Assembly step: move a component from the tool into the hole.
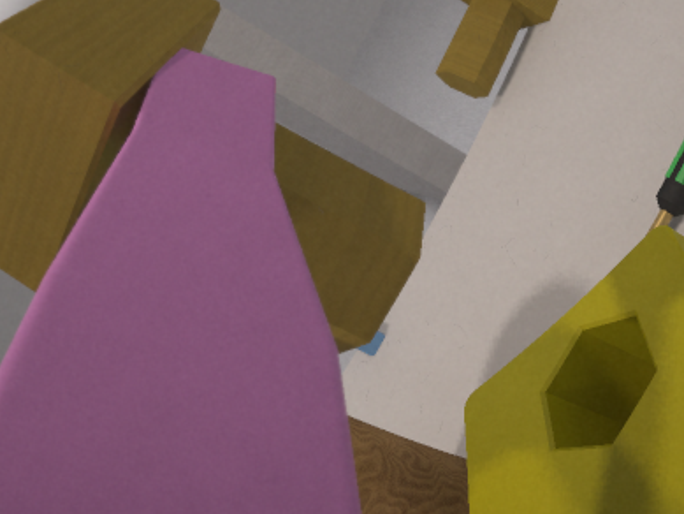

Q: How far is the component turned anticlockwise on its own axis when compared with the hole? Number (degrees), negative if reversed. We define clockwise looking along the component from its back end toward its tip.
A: -2
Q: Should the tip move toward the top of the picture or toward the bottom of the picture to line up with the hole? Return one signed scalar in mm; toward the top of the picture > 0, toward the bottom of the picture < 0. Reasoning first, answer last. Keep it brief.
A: Tip at x=382, y=280, hole at x=594, y=382
Gap along the axis ≈ 61.9 mm
Pushed straight in, it lands at x=593, y=381
Its miss has a component of 0.2 px toward the top of the picture
Scale that way ≈ 4.3 px/mm
Offset = 0.2 / 4.3 = 0.0 mm
Answer: 0.0
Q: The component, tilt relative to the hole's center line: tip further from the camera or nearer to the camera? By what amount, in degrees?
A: 8° nearer
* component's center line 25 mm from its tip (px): x=271, y=223
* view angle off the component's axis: 75°
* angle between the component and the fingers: 104°
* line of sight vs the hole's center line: 48°
